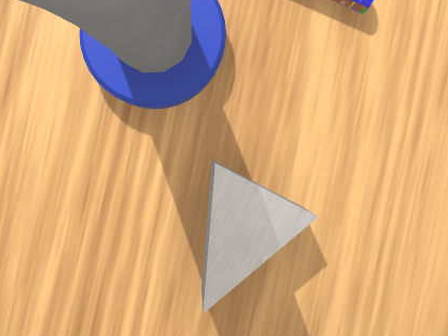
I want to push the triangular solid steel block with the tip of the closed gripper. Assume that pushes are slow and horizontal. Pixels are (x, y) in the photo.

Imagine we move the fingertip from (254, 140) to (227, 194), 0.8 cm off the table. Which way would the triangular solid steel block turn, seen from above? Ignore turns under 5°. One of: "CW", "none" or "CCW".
CCW
